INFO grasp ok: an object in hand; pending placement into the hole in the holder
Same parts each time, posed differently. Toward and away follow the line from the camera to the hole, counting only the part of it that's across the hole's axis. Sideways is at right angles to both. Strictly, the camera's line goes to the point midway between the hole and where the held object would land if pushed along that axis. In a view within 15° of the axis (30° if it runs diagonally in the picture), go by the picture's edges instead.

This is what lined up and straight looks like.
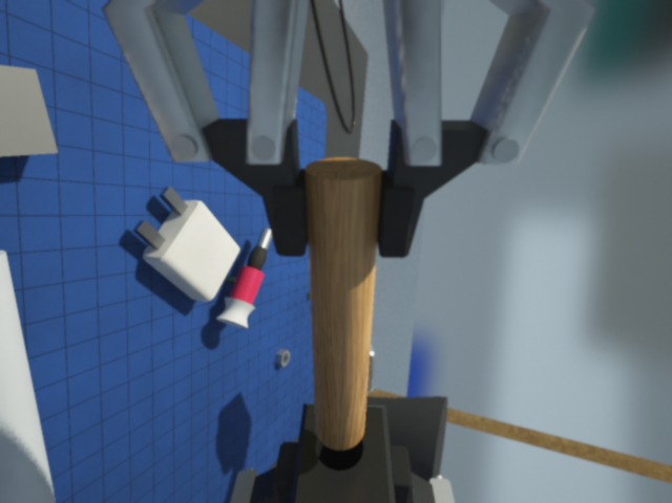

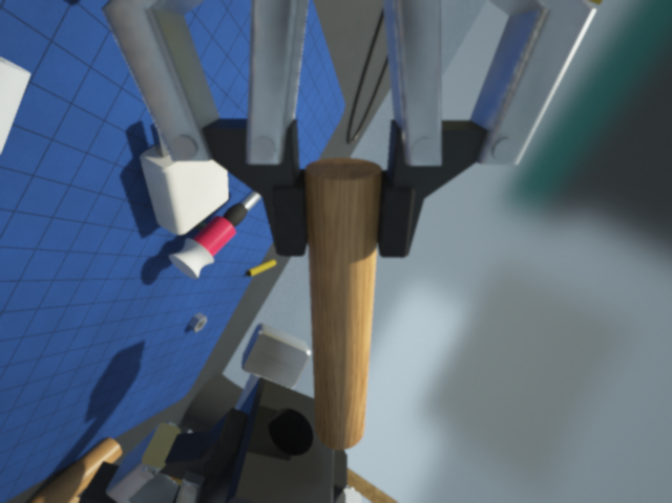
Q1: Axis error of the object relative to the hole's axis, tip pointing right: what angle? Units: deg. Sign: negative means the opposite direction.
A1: +24
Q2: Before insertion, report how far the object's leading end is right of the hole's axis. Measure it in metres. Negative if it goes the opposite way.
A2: +0.0116
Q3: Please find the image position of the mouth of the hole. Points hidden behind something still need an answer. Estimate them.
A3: [291, 430]
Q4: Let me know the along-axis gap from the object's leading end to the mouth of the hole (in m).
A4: 0.0107 m

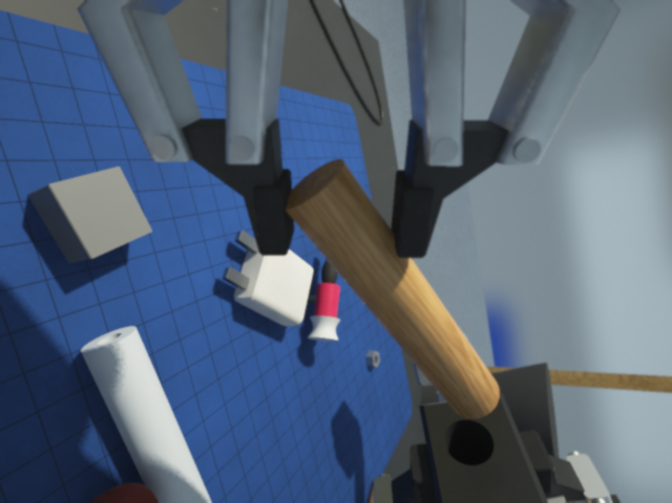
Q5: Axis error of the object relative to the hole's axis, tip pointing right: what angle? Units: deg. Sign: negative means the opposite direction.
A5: +18
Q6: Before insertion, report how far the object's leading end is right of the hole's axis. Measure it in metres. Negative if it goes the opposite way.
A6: +0.0040
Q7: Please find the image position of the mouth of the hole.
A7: [468, 441]
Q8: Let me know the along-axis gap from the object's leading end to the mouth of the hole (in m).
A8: 0.0246 m

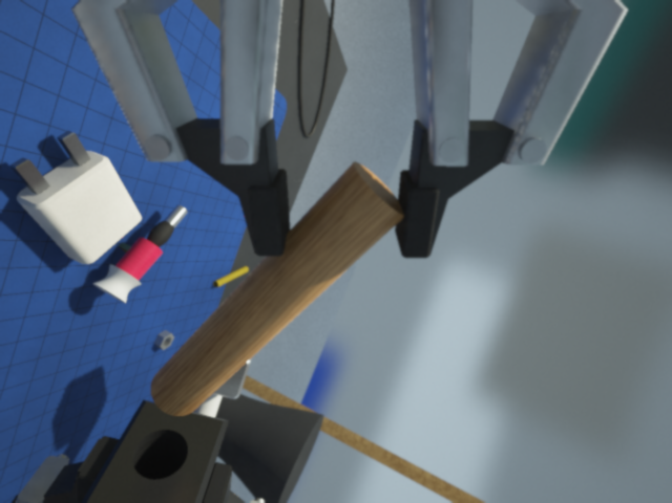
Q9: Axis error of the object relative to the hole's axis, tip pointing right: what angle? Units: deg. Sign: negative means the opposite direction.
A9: -22
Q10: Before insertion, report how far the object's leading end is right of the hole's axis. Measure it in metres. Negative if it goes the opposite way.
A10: +0.0012
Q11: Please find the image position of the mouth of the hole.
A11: [161, 453]
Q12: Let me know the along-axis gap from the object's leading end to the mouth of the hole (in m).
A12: 0.0282 m
